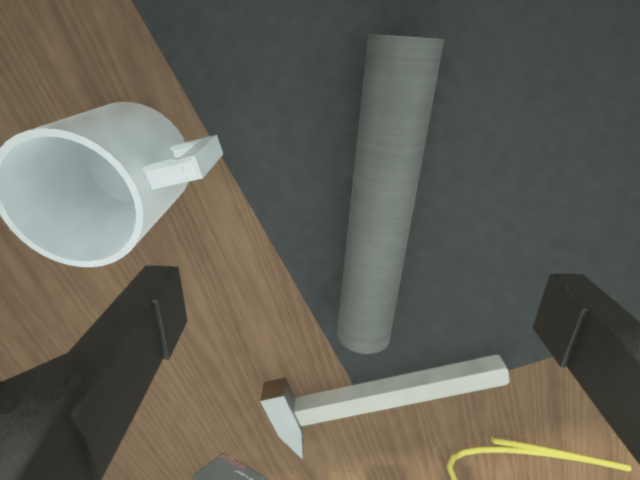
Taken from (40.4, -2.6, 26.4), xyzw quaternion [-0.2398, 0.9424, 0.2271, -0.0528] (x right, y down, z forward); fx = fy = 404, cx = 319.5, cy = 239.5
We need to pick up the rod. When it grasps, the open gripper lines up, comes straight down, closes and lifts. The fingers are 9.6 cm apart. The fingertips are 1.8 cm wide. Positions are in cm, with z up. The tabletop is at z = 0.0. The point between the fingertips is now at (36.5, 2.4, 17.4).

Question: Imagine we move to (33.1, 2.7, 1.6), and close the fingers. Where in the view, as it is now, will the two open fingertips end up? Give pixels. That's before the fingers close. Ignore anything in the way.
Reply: (308, 176) and (459, 178)

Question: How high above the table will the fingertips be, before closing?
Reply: 1.6 cm

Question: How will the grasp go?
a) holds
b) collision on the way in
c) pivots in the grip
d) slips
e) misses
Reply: a

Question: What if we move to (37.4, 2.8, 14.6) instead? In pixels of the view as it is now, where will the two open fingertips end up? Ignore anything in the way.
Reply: (178, 242) and (469, 248)

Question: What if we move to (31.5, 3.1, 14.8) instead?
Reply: (330, 320) and (599, 325)
